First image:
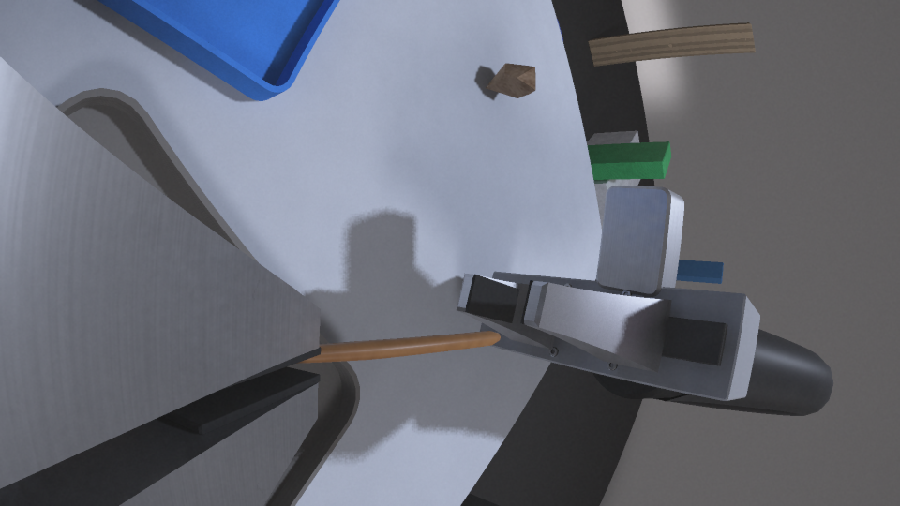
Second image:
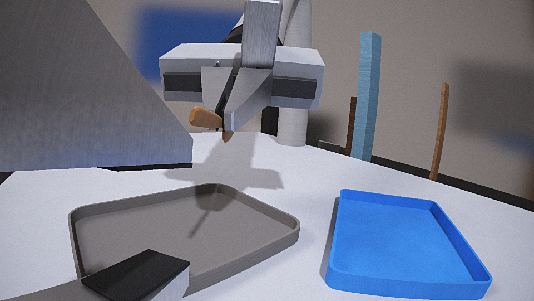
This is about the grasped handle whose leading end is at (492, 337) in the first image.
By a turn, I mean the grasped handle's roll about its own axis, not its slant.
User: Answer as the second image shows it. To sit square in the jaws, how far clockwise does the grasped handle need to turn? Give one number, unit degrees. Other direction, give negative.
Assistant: -13
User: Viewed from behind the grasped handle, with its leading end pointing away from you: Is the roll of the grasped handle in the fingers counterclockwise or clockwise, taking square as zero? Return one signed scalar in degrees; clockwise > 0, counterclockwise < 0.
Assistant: -13
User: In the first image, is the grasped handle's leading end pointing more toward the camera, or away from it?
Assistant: Away
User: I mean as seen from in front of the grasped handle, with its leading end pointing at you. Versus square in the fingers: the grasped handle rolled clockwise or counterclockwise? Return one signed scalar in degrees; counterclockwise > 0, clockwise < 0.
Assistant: -13
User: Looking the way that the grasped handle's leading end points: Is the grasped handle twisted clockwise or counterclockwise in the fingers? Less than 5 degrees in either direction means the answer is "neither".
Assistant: Counterclockwise
